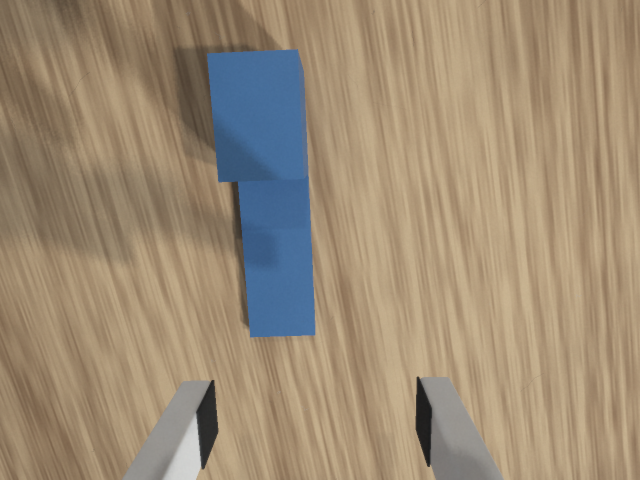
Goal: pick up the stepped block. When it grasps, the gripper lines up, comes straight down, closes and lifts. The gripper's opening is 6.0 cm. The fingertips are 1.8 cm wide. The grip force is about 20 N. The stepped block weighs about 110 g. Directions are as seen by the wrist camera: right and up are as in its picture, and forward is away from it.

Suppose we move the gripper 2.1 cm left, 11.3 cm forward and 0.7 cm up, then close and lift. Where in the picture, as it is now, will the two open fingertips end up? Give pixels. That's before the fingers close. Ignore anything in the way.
(227, 315) and (333, 313)

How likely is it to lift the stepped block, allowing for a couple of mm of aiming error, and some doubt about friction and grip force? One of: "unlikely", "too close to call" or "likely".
likely
